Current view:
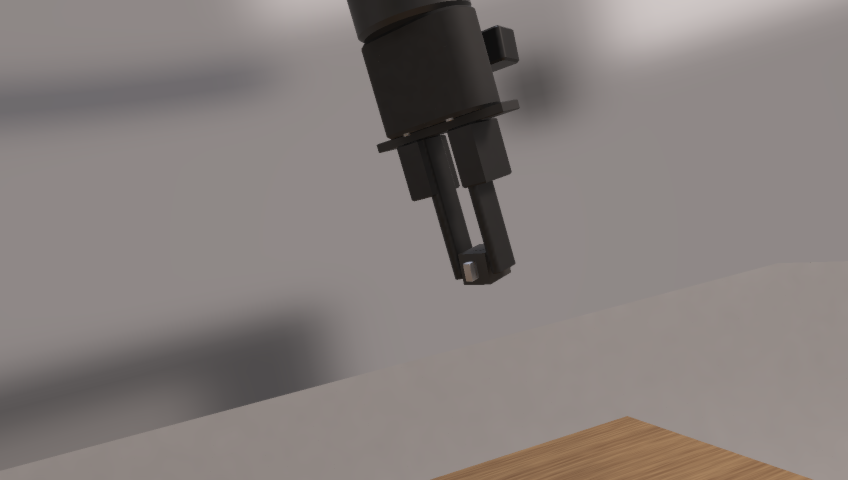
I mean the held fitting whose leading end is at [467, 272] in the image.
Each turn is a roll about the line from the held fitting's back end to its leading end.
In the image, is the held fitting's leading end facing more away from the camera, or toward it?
Toward
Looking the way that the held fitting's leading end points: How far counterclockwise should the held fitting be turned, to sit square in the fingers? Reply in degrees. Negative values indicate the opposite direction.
-6
